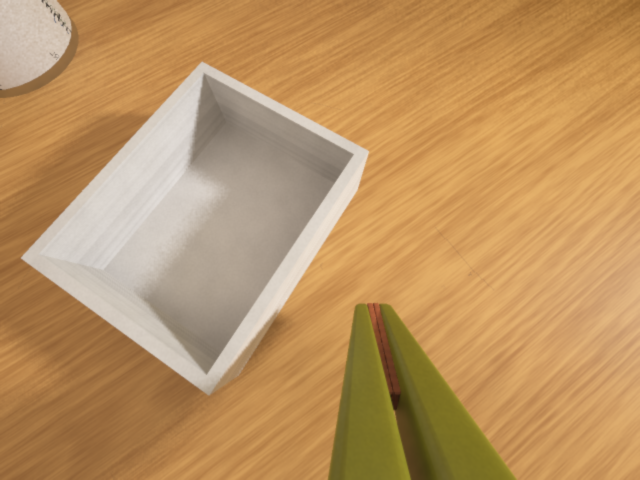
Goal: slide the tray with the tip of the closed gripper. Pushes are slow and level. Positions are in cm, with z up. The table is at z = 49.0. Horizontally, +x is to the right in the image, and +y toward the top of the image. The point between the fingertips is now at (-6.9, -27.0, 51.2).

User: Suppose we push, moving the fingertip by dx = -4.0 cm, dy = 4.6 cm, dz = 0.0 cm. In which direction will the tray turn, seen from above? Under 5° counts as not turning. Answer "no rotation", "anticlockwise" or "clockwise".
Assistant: anticlockwise
